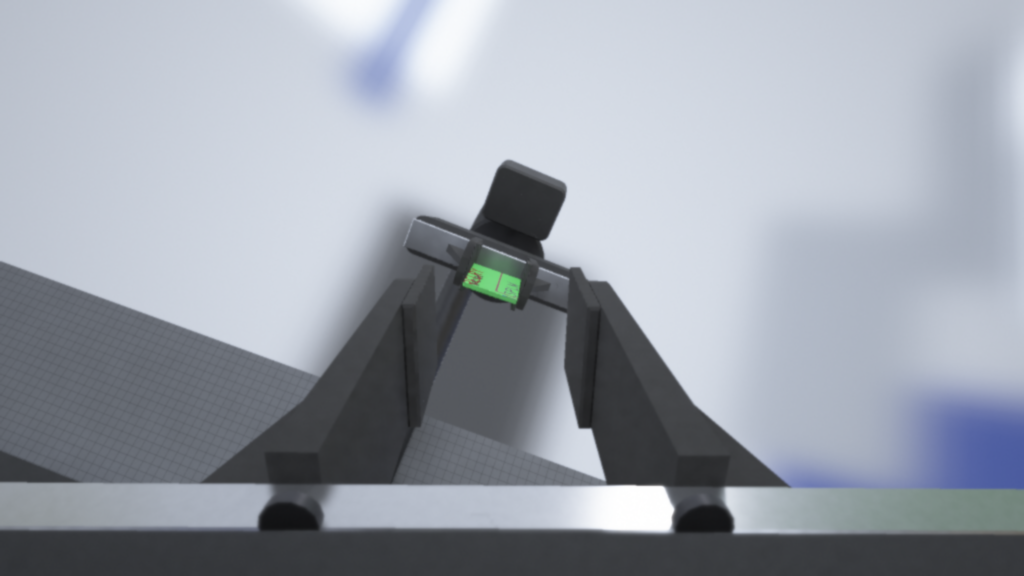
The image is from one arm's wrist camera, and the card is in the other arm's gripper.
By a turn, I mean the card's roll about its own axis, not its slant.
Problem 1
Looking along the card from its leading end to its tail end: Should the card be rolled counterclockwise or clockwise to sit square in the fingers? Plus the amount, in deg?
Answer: 2 degrees clockwise

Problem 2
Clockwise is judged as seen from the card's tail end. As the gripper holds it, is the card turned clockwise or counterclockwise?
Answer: clockwise
